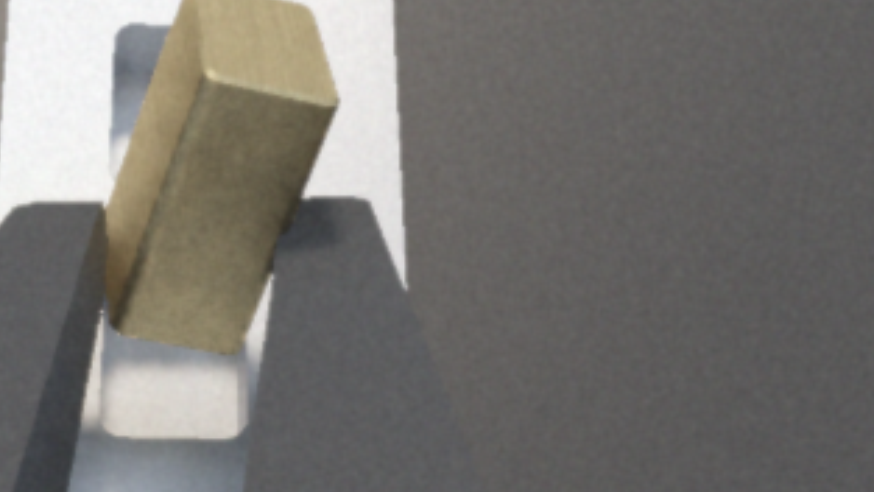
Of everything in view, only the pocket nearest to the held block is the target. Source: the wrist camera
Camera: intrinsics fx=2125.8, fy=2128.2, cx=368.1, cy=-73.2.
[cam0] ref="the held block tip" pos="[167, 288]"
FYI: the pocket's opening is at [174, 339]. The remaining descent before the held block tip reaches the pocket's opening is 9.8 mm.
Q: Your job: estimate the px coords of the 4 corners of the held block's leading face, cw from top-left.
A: [97, 219], [221, 244], [242, 361], [108, 336]
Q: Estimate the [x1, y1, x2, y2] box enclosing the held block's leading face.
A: [97, 219, 242, 361]
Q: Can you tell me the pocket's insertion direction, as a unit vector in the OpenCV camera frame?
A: [-0.15, 0.56, 0.82]
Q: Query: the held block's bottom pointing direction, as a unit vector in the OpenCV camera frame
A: [-0.34, 0.86, 0.37]
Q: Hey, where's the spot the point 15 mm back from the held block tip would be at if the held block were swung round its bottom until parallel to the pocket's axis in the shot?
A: [182, 200]
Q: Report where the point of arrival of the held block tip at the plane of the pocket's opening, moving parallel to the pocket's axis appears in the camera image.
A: [158, 339]
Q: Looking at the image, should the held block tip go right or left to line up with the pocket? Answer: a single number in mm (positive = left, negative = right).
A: -1.3
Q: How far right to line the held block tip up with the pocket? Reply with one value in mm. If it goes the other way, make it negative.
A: 1.3
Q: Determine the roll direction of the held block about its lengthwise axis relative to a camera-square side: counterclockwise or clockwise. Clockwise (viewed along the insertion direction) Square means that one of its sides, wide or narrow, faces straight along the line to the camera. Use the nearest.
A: Counterclockwise
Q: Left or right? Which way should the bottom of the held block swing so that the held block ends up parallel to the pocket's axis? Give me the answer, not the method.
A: Right
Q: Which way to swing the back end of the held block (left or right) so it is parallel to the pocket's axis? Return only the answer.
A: Left
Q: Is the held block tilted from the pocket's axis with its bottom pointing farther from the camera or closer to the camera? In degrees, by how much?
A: 32° closer
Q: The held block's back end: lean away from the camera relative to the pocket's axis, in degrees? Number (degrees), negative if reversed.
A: 32
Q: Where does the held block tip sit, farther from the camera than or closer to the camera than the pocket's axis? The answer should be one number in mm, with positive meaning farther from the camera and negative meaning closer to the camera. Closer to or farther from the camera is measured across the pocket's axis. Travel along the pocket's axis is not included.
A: -0.2
